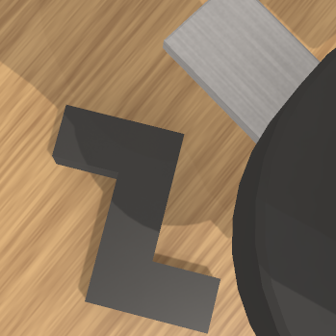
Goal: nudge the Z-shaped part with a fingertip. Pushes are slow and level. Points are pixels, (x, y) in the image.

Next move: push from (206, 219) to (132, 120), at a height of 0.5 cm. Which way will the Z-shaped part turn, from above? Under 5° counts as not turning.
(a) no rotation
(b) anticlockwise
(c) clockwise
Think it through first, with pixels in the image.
In the image, it goes mostly up.
The center of mass is at (135, 219).
The push's line passes right of the center of mass.
Pushing up, right of the center of mass, turns it counterclockwise.
Answer: b
